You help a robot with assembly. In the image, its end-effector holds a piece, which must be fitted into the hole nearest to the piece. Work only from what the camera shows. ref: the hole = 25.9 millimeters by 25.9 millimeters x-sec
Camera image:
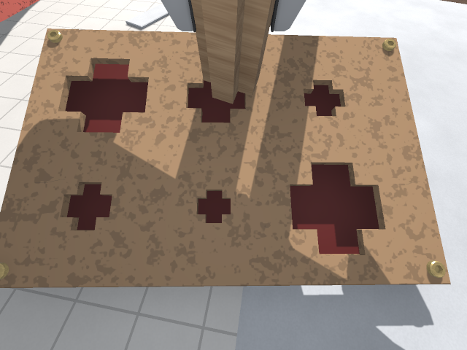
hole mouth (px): (216, 95)
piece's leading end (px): (231, 79)
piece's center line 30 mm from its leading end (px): (233, 12)
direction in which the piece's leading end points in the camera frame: [-0.03, 0.23, 0.97]
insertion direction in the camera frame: [-0.03, 0.23, 0.97]
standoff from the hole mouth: 1.4 mm
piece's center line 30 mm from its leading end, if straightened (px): (233, 12)
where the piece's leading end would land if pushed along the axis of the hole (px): (231, 81)
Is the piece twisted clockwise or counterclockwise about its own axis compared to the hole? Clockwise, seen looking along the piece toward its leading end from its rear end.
clockwise
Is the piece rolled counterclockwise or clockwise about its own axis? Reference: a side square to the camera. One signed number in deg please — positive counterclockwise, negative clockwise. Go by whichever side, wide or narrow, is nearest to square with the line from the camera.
-18
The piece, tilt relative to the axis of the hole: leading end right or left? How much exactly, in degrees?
0°
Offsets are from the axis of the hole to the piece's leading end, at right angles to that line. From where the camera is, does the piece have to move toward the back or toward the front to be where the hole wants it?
front
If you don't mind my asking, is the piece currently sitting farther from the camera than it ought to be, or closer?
farther
